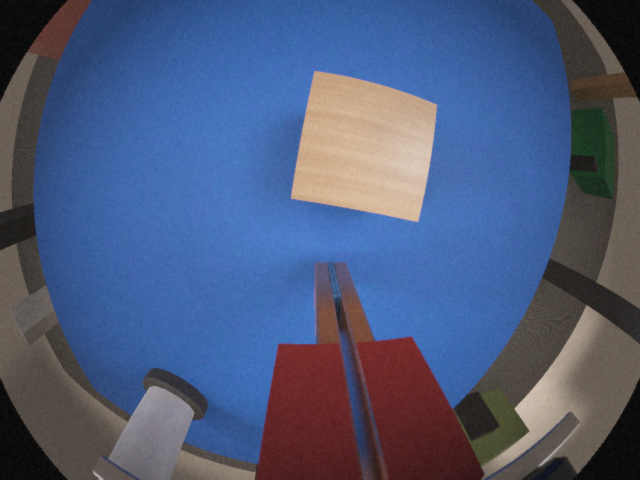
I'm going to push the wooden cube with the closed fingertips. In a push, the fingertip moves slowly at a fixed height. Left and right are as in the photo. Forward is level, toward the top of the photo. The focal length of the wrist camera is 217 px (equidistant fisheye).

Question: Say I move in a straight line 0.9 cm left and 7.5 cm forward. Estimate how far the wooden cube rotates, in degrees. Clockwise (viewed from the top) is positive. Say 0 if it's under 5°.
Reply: 40

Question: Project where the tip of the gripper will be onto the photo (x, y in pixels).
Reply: (314, 147)

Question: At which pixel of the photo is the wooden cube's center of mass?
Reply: (357, 152)

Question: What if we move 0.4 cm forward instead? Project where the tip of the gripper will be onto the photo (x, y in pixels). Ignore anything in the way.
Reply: (330, 271)

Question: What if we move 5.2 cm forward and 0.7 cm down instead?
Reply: (329, 188)
